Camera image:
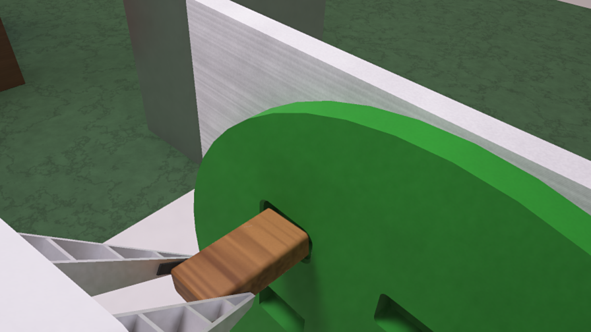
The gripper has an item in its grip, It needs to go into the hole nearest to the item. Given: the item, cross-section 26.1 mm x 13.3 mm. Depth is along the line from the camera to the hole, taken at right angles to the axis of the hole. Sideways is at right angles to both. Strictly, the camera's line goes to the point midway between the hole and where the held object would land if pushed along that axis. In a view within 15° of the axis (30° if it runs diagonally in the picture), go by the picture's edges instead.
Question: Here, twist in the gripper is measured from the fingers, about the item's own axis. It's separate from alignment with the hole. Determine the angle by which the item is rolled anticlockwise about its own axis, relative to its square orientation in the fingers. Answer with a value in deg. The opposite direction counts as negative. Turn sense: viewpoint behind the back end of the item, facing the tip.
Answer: -0.1
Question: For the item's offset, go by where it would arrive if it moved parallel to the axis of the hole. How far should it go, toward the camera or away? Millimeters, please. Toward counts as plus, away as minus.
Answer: -4 mm
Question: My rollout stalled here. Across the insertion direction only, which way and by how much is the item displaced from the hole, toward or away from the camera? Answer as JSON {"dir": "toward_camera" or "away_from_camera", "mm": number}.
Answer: {"dir": "toward_camera", "mm": 4}
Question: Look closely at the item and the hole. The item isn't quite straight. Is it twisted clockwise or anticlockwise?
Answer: anticlockwise
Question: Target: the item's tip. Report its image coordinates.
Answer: [288, 230]
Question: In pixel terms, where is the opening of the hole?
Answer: [284, 231]
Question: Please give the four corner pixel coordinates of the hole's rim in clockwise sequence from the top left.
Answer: [261, 198], [311, 237], [308, 265], [261, 226]
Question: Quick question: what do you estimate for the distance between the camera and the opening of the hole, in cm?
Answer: 19.9 cm
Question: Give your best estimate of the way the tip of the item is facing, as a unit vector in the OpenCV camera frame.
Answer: [0.71, -0.42, 0.57]
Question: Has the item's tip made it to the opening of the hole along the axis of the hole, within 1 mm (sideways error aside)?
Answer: yes
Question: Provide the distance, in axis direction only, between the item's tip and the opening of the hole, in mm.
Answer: 0 mm
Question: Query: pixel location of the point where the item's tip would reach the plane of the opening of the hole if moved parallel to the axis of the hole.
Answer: [288, 230]
